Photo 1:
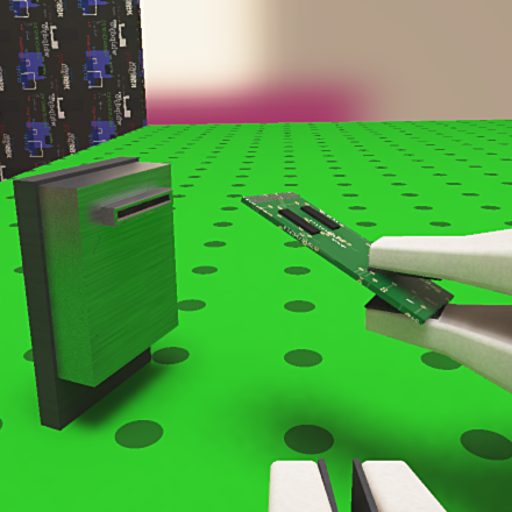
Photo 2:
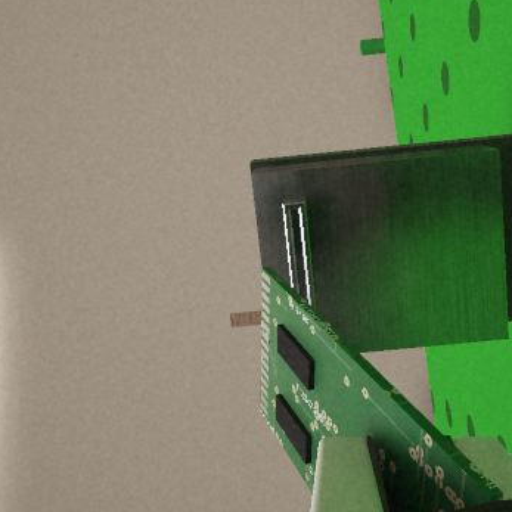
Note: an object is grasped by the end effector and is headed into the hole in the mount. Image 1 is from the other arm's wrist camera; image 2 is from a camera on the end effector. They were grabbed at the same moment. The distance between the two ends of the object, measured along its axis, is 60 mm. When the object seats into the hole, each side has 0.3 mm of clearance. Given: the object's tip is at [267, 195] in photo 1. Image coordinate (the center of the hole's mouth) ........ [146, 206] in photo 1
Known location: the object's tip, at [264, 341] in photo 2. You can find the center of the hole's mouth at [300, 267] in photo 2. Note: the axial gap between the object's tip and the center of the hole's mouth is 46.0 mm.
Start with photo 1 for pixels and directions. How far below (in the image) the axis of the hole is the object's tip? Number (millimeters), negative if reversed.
-6.6

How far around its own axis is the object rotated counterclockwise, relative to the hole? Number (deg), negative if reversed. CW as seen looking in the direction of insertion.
-6

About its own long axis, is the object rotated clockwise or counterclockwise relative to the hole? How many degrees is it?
clockwise, 6 deg

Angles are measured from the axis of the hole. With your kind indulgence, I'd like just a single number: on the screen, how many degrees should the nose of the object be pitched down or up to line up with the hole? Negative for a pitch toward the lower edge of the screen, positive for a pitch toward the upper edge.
-27°

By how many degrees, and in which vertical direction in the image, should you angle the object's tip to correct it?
27° down

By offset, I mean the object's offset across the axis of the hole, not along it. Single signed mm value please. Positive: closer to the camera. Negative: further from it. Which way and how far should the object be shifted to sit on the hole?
-2.0
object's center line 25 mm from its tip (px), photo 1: [332, 238]
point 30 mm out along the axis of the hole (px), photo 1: [223, 213]
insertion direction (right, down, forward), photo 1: [-0.90, -0.09, 0.43]
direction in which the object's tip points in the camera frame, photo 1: [-0.74, -0.52, 0.43]
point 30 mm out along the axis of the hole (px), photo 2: [300, 306]
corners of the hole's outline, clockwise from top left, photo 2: [290, 210], [298, 209], [310, 323], [302, 324]
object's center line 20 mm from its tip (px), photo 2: [310, 400]
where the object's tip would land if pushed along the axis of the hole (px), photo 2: [275, 271]
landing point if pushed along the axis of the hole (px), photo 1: [144, 186]
